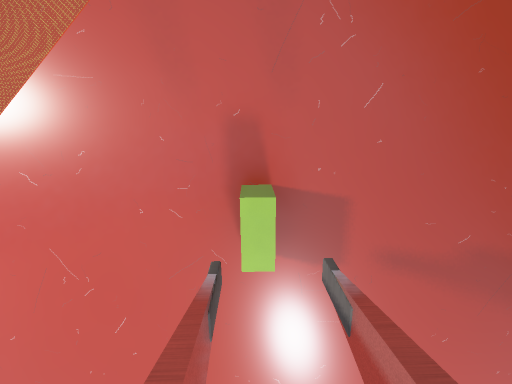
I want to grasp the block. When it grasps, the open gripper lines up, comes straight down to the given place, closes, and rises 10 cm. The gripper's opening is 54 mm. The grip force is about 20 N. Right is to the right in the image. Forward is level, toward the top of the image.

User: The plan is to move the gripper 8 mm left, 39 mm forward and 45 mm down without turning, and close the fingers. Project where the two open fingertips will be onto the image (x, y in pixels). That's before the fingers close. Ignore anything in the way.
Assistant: [214, 182] and [295, 180]

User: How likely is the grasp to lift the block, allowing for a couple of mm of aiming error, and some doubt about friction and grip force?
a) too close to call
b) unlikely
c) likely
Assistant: a
